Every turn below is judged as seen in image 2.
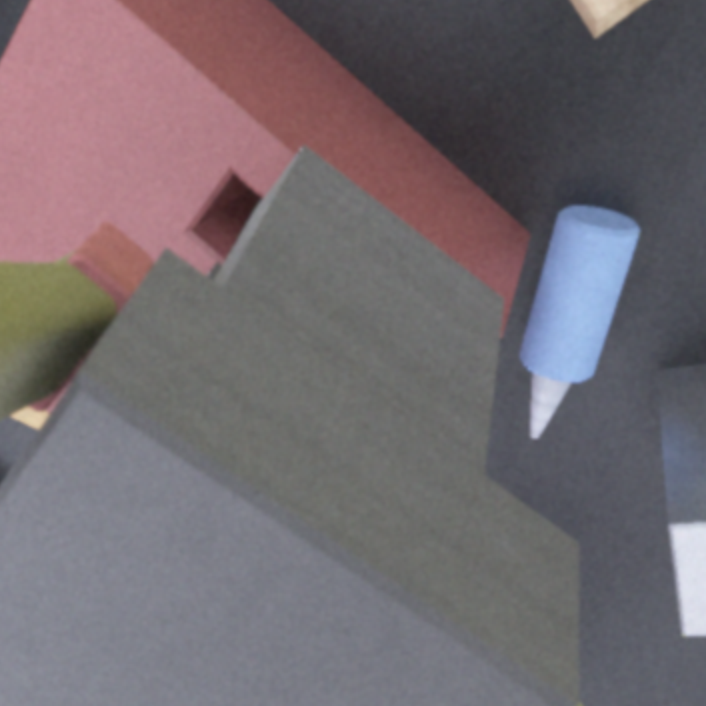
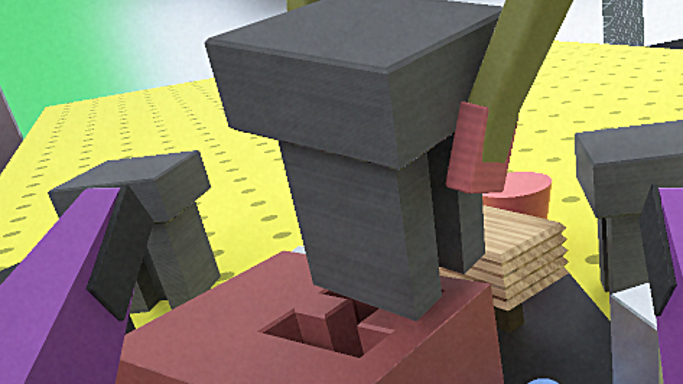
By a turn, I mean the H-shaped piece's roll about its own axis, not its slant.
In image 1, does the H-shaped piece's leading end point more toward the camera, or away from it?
away

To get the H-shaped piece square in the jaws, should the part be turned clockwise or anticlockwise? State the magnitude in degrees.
5.5 degrees clockwise

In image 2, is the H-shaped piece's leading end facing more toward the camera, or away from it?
away
